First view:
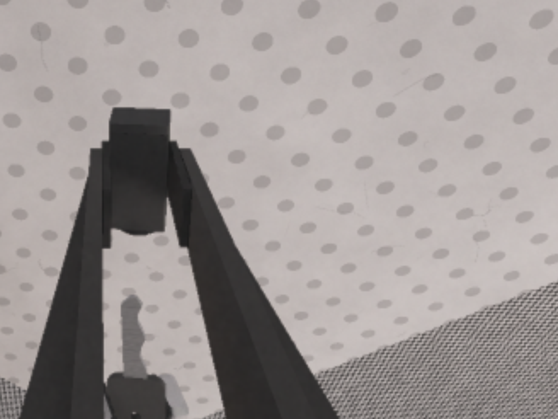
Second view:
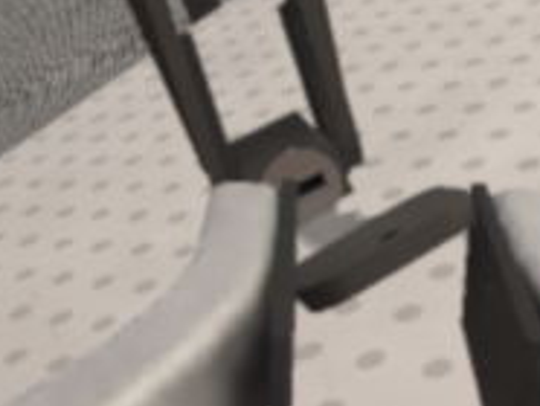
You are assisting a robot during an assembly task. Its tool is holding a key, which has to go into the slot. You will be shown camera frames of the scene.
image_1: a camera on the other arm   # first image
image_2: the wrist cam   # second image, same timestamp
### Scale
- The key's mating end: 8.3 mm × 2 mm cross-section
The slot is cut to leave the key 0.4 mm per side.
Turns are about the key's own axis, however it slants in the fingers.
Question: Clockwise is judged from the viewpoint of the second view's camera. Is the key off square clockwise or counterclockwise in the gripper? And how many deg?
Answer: counterclockwise, 31°
